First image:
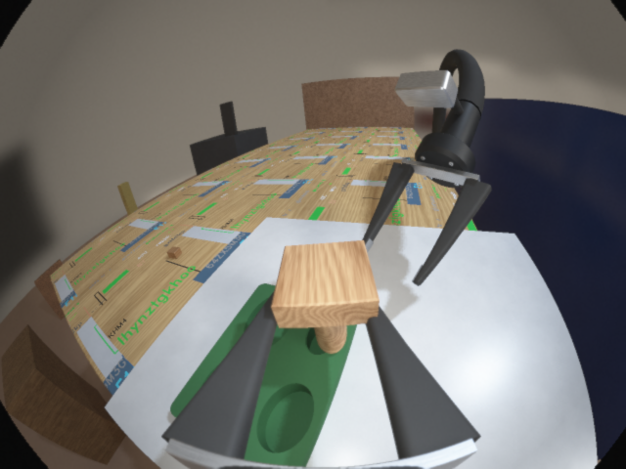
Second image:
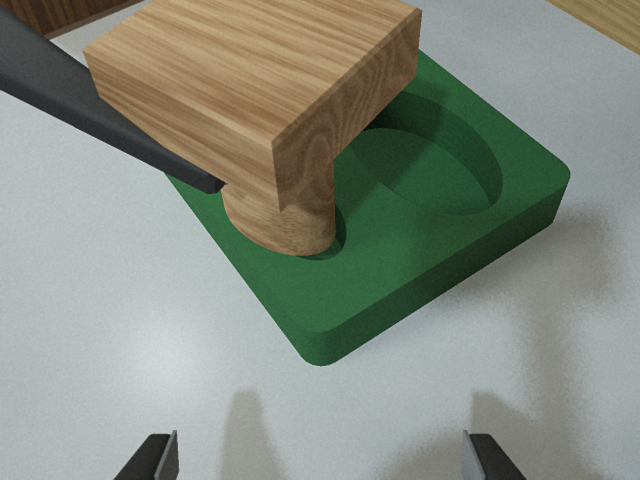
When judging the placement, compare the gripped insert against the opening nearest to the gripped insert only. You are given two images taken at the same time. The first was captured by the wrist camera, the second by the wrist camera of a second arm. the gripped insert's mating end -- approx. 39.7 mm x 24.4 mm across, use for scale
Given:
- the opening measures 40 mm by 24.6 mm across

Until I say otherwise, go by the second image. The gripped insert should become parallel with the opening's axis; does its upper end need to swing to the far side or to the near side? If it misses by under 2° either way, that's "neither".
neither

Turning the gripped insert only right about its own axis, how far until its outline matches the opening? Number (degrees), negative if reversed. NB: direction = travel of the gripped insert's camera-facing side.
-19

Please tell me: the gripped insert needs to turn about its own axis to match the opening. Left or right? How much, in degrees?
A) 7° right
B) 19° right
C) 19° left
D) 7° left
C

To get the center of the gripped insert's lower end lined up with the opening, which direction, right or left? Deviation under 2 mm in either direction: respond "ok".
Right

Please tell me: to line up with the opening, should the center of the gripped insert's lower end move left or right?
Right

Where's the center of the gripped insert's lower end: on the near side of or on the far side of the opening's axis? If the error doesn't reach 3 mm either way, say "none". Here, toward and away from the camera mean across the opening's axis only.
Near side

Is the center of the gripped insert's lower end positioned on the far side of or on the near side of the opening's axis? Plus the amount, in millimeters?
Near side, 3.7 mm
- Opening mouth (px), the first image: [322, 333]
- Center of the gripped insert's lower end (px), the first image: [331, 332]
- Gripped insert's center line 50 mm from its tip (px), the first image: [326, 290]
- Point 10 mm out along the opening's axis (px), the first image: [321, 326]
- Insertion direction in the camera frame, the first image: [0.09, 0.87, 0.49]
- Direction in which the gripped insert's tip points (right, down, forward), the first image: [0.09, 0.87, 0.49]
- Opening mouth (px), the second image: [298, 212]
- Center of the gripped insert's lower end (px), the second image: [278, 216]
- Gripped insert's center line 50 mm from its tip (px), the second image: [262, 89]
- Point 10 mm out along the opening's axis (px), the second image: [296, 191]
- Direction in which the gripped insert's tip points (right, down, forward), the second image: [0.03, 0.60, 0.80]
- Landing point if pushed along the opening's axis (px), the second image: [279, 223]
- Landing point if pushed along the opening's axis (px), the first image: [331, 334]
